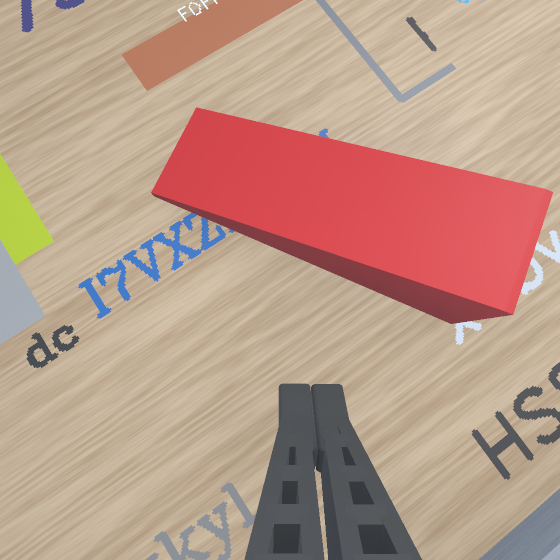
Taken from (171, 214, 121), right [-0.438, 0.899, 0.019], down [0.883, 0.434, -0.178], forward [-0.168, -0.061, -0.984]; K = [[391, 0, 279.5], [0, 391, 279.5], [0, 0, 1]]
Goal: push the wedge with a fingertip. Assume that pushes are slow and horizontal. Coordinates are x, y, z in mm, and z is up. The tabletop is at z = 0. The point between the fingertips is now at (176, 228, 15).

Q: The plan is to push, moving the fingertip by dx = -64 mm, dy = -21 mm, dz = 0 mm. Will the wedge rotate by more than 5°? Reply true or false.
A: true

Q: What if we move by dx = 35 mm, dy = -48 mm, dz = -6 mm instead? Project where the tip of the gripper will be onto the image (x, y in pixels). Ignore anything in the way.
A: (92, 434)

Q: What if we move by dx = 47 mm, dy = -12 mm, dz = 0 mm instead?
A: (184, 552)
